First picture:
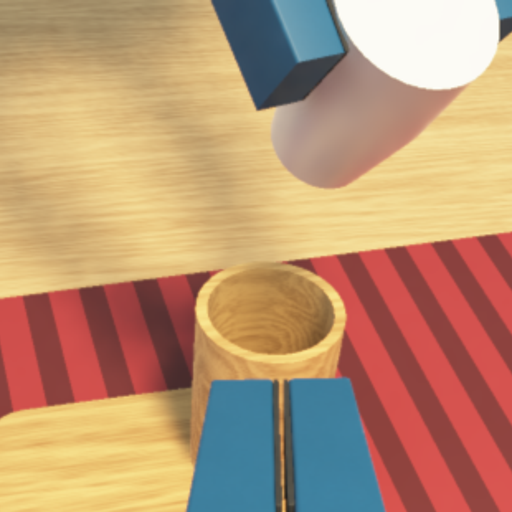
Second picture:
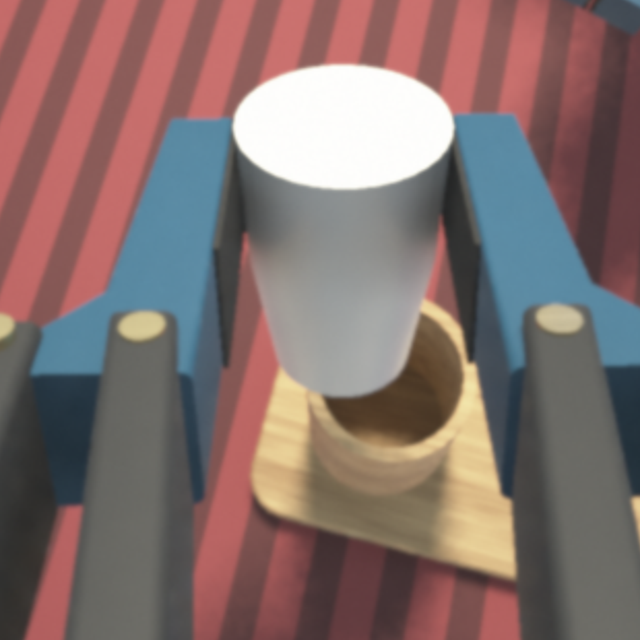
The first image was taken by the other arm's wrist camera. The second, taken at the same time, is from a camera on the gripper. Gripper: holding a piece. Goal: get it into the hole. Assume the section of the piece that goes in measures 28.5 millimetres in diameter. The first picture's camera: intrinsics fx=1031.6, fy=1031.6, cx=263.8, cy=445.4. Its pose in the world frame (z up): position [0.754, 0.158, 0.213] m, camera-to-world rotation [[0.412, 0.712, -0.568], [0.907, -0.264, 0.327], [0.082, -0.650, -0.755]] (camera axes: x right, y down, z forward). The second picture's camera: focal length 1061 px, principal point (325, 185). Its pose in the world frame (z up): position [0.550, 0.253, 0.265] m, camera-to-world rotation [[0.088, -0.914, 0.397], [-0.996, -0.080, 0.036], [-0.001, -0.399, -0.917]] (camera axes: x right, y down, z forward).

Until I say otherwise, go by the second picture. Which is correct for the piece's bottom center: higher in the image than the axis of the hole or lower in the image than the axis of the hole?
Lower
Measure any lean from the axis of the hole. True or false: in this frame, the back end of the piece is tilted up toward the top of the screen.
True
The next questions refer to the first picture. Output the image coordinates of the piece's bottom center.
(320, 140)
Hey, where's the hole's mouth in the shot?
(271, 310)
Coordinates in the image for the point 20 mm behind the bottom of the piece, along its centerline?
(359, 86)
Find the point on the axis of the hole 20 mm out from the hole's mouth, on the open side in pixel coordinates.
(279, 239)
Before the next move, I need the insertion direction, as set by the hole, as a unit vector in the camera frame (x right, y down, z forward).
[-0.08, 0.65, 0.76]
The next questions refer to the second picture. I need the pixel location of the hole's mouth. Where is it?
(391, 374)
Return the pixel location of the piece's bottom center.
(341, 346)
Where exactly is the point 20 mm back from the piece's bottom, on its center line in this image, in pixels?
(342, 253)
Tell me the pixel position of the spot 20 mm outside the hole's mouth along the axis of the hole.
(397, 348)
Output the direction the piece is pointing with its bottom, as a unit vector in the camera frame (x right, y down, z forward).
[0.00, 0.80, 0.60]
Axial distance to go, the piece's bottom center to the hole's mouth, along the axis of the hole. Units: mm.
38.6 mm
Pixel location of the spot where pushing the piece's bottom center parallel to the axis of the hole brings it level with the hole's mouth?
(339, 397)
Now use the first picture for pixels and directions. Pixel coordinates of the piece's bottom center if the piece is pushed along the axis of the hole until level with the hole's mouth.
(300, 285)
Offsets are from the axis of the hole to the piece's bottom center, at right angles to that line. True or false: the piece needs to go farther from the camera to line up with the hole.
False
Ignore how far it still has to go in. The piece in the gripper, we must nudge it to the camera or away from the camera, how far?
To the camera, 9.7 mm.
